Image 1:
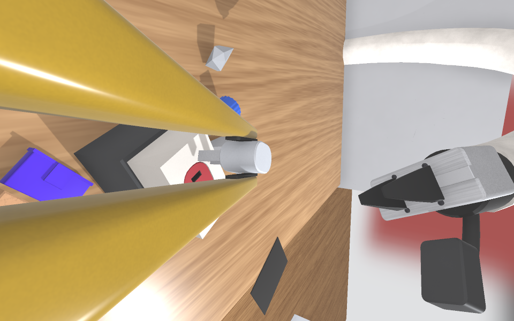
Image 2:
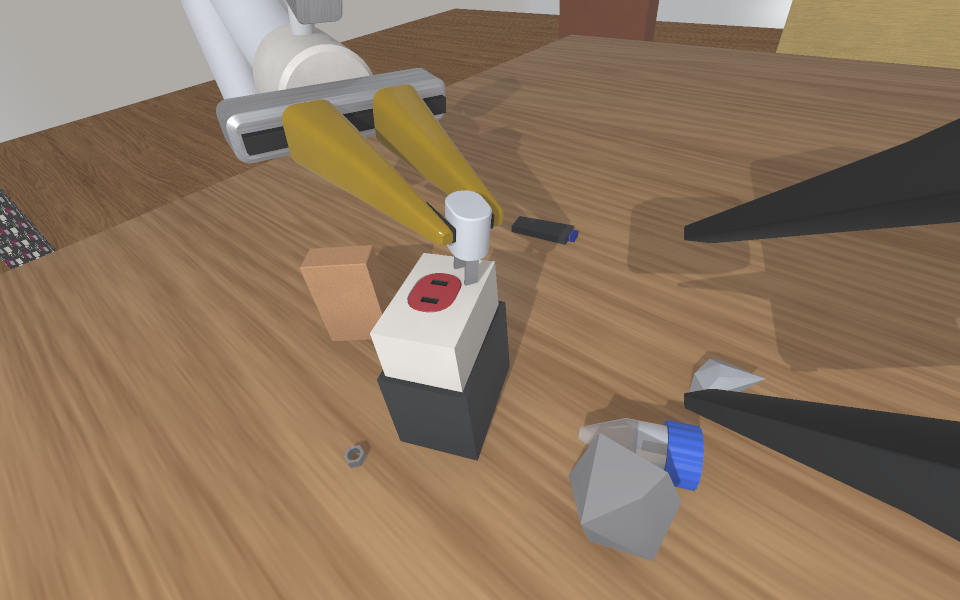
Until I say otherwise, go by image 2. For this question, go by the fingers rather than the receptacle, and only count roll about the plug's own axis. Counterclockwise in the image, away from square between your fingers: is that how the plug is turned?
No
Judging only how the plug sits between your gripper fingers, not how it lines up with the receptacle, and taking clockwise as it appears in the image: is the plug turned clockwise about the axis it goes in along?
Yes
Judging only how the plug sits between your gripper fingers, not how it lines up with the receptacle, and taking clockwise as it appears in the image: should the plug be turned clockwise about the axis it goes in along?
No
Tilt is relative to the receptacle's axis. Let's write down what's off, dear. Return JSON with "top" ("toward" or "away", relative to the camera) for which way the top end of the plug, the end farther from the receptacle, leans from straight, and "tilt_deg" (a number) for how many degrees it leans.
{"top": "toward", "tilt_deg": 4}
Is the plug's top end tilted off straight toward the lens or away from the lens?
Toward the lens, 4 degrees.
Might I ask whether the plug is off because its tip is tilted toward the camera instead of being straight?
No
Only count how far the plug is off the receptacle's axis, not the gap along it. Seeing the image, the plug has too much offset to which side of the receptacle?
The right
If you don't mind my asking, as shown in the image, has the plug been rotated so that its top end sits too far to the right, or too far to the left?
Its top end sits 8° too far to the right.
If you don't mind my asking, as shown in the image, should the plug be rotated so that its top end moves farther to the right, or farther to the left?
Its top end should move 8° farther to the left.
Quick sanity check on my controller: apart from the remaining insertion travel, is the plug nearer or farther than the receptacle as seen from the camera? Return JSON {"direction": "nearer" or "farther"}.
{"direction": "farther"}
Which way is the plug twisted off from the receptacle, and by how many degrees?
Counterclockwise, 43°
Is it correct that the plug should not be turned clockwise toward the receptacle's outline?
No
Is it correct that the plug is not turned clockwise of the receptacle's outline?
Yes
